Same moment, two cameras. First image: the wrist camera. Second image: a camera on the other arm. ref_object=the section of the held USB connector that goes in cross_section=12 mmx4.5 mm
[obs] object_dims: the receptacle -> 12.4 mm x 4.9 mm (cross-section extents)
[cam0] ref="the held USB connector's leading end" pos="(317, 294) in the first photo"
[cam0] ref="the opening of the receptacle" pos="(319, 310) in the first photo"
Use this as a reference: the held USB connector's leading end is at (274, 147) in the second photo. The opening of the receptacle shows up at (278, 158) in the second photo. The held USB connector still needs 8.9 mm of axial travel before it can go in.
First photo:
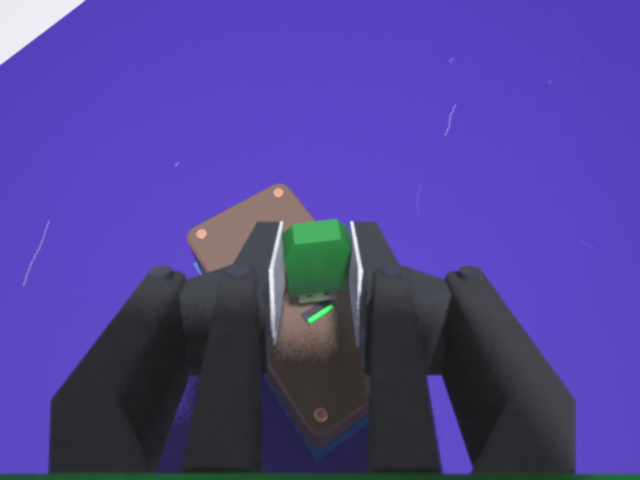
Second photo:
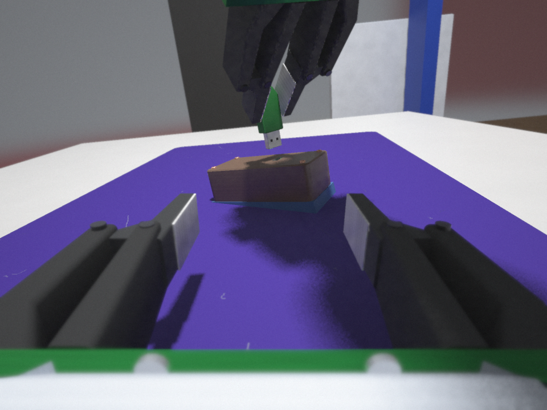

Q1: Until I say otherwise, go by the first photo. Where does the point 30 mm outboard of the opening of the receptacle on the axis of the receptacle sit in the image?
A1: (321, 270)
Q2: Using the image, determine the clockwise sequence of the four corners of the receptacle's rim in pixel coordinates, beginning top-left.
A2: (299, 314), (330, 295), (338, 306), (308, 326)
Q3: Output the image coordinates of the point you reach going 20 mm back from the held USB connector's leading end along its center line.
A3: (316, 269)
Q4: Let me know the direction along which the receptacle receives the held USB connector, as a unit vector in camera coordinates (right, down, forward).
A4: [-0.02, 0.50, 0.87]
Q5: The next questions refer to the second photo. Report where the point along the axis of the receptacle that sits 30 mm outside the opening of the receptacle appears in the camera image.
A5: (271, 118)
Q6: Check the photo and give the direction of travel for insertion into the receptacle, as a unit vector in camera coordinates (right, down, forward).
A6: [0.17, 0.93, 0.31]
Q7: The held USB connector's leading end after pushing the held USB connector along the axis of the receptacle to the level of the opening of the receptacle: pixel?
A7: (276, 158)
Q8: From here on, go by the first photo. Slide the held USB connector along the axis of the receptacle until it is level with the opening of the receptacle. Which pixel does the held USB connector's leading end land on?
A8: (316, 305)
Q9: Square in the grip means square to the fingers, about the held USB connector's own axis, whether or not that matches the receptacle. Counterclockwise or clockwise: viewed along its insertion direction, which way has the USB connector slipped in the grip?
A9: It has slipped counterclockwise in the grip.
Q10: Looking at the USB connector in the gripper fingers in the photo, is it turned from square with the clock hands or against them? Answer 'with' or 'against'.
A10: against
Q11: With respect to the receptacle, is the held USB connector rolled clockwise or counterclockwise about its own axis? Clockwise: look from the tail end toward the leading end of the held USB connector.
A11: Clockwise
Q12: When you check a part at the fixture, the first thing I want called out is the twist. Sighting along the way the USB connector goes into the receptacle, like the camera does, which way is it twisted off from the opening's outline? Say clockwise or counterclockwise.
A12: clockwise
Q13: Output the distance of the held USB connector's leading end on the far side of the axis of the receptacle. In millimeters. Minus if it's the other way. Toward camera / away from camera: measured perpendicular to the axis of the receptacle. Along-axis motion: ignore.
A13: +1.8
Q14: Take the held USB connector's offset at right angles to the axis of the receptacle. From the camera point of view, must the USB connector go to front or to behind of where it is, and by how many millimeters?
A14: To front, 1.8 mm
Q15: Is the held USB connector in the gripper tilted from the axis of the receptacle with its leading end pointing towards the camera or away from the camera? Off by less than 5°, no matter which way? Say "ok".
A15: ok
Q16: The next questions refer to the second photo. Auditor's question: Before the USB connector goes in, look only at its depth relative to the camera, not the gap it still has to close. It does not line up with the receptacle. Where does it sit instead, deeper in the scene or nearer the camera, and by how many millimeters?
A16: Deeper in the scene, 1.3 mm
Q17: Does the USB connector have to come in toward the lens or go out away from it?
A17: in
